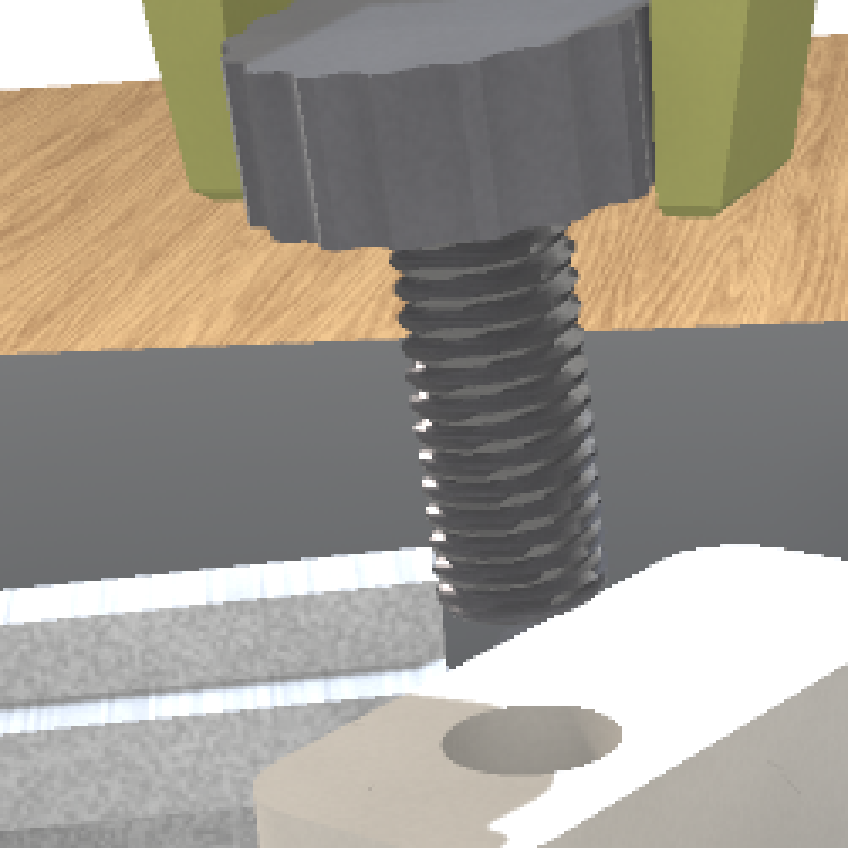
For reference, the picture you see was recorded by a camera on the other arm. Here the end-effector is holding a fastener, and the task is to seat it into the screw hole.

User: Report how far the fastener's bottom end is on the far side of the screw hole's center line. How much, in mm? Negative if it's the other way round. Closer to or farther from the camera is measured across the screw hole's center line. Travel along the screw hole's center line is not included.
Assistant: -2.9

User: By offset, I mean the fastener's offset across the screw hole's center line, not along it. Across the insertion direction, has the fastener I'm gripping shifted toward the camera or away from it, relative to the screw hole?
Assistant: It has shifted toward the camera.

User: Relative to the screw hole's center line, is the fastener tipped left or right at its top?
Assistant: left

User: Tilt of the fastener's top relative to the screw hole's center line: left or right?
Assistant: left

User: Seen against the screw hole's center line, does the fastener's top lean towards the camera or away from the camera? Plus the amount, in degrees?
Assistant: towards, 4°

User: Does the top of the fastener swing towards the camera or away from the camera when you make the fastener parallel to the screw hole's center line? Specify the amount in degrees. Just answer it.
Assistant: away, 4°
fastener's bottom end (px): (523, 590)
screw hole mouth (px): (531, 738)
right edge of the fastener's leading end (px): (603, 579)
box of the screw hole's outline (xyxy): [441, 704, 623, 775]
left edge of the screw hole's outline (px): (441, 744)
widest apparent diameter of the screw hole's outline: 182 px
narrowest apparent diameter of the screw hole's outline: 71 px
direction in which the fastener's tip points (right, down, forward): [0.17, 0.84, 0.52]
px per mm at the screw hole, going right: 10.6
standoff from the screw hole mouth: 15.8 mm
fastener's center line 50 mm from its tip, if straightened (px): (494, 9)
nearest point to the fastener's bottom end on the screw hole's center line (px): (523, 579)
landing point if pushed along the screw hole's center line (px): (532, 750)
